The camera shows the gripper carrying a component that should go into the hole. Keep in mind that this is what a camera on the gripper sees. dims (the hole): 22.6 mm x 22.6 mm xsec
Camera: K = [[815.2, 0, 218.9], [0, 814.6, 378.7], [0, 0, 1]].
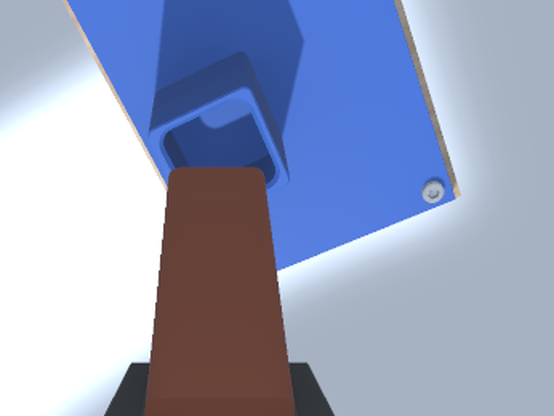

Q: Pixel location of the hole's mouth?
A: (220, 158)

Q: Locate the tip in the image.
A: (216, 212)

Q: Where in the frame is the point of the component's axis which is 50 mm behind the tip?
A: (218, 348)

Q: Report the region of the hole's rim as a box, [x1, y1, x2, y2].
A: [157, 96, 280, 215]

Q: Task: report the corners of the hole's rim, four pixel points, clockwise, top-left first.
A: (157, 137), (243, 96), (280, 179), (198, 215)

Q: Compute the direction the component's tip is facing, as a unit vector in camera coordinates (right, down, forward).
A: [-0.01, -0.61, 0.80]

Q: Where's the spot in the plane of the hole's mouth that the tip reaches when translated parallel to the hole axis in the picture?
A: (215, 151)

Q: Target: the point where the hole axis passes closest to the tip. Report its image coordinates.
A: (221, 219)

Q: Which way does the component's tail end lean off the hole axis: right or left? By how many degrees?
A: 0 degrees

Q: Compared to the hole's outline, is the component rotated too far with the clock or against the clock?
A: with

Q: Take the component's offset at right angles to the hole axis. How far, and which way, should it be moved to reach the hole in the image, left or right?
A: 1.1 mm right

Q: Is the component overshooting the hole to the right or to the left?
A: left

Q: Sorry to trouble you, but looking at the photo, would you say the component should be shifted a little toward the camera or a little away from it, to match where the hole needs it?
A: away

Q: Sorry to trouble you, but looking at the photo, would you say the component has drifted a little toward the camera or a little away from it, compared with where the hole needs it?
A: toward
